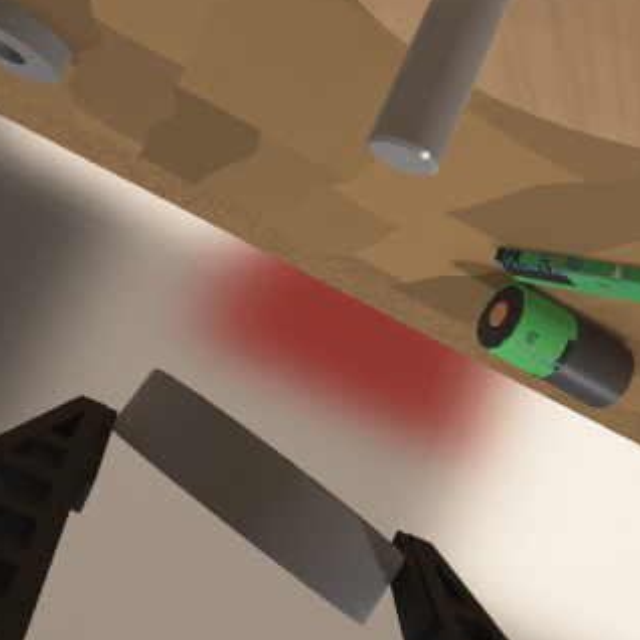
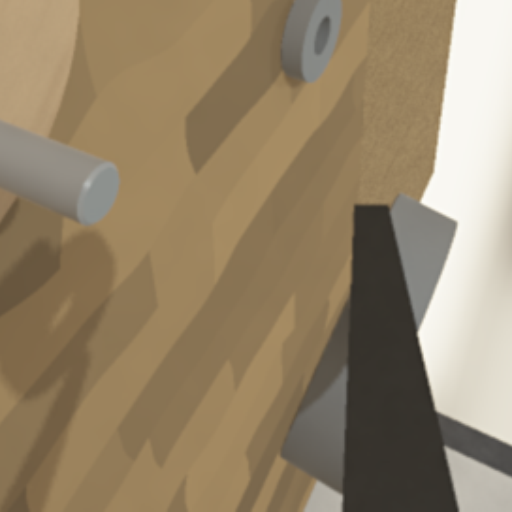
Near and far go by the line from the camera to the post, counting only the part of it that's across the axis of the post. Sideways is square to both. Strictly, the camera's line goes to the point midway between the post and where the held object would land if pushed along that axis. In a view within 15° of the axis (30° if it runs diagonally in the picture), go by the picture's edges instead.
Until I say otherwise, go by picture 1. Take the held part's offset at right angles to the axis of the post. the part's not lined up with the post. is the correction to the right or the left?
to the left
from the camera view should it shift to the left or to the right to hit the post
to the left
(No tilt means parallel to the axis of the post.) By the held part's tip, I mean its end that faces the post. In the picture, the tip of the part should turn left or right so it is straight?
left
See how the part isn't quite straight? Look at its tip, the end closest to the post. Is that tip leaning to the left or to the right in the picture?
Right
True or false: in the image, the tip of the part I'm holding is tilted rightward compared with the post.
True
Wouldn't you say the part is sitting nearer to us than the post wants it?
Yes
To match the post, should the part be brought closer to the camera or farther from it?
Farther
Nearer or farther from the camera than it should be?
nearer
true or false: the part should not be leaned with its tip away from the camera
true
